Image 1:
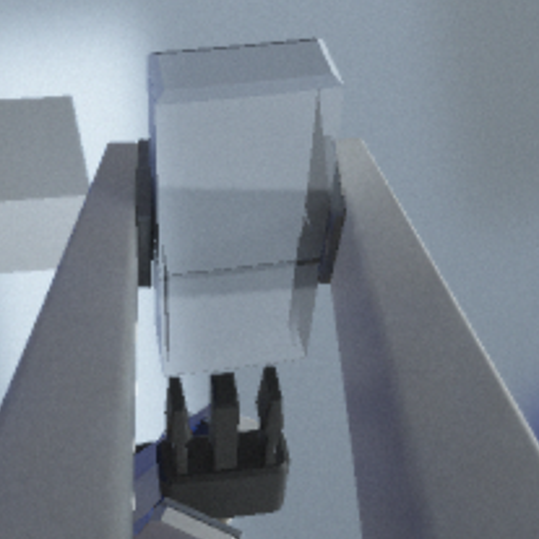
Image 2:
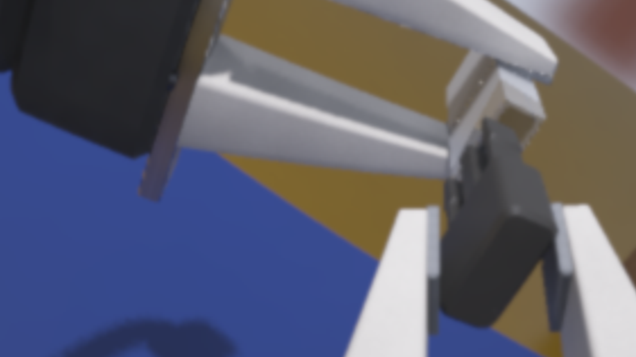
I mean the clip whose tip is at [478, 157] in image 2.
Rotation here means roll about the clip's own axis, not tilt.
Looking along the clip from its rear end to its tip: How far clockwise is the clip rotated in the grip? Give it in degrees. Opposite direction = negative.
+29
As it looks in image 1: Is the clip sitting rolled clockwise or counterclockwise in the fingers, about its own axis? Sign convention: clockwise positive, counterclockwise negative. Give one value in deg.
-29
